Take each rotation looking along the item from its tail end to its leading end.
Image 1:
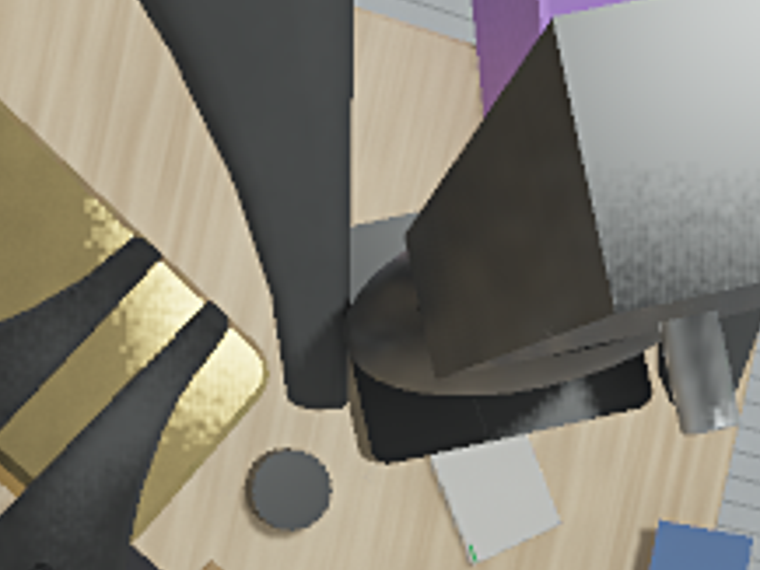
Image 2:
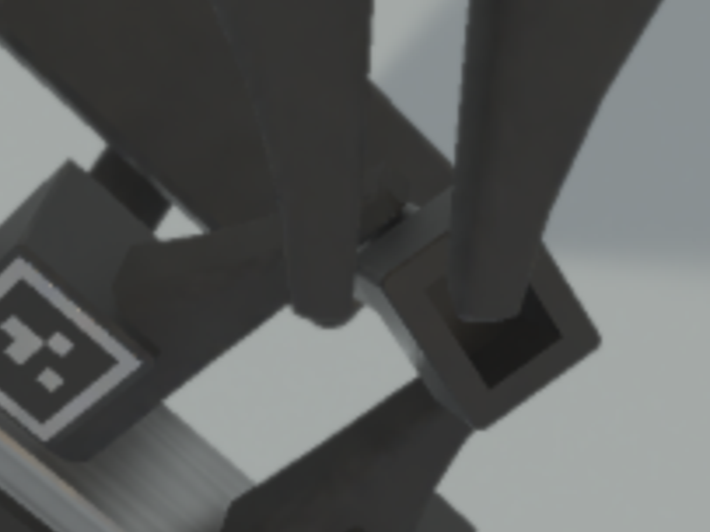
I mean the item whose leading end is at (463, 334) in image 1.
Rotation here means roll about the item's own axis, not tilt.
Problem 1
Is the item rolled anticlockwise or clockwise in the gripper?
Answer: anticlockwise

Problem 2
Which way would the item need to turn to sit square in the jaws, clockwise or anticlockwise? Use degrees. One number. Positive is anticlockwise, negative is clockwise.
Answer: -12

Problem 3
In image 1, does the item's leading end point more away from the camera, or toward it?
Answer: away
